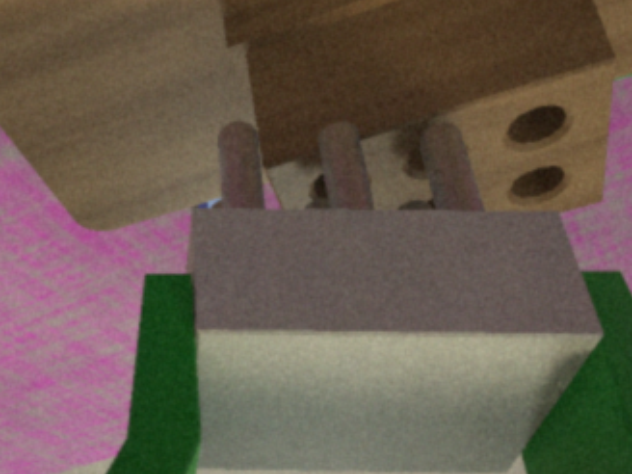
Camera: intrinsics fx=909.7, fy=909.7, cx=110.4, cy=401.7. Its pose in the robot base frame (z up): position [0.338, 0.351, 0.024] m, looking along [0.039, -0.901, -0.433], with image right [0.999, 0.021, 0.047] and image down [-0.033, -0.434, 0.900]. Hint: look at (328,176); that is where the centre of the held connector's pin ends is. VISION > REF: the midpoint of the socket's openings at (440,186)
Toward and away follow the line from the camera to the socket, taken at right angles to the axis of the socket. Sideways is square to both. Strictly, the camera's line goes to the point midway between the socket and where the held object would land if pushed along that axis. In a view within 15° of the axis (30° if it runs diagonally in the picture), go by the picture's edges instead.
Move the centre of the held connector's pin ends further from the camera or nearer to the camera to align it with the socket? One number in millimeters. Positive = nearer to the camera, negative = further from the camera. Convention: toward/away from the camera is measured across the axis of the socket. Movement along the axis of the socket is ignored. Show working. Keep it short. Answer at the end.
Leading end at (328,176), socket at (440,186)
Gap along the axis ≈ 2.3 mm
Pushed straight in, it lands at (326,162)
Its miss has a component of 54.1 px nearer to the camera
Scale that way ≈ 4.73 px/mm
Offset = 54.1 / 4.73 = 11.4 mm
=> -11.4
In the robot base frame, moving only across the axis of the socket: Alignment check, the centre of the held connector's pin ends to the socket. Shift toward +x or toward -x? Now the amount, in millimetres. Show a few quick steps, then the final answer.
Move to the right ≈ 12.9 mm, along [0.91, 0.40, 0.00]
Move further from the camera ≈ 11.4 mm, along [0.40, -0.91, 0.00]
x: 12.9 × 0.91 + 11.4 × 0.4 = 16.3 mm
=> 16.3 mm +x
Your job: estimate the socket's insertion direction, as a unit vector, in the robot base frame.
[0.00, 0.00, -1.00]
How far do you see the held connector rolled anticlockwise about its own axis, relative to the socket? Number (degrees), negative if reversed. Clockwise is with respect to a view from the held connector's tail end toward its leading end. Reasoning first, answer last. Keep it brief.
Across its leading end, its midline runs from (219,176) to (439,177)
Matched to the socket, that would run from (224,208) to (442,142)
So it's rolled about 23° clockwise
=> -23
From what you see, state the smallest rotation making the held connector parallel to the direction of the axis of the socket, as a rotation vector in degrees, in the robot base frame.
[9, 4, 0]
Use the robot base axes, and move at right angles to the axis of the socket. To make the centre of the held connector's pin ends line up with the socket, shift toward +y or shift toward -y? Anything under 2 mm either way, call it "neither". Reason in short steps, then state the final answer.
Move to the right ≈ 12.9 mm, along [0.91, 0.40, 0.00]
Move further from the camera ≈ 11.4 mm, along [0.40, -0.91, 0.00]
y: 12.9 × 0.4 + 11.4 × -0.91 = -5.2 mm
=> -y
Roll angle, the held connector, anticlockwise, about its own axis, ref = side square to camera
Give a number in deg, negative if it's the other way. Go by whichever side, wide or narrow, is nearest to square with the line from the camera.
-18
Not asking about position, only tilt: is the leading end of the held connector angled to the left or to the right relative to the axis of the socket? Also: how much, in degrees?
0°
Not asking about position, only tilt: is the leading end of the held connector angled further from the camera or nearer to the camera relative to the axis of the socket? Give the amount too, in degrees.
10° further
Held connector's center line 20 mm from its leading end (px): (349,298)
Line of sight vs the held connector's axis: 43°
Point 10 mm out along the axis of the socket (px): (456,249)
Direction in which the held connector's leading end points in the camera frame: [0.02, -0.82, 0.57]
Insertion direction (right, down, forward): [-0.05, -0.90, 0.43]
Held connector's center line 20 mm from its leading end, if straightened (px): (355,314)
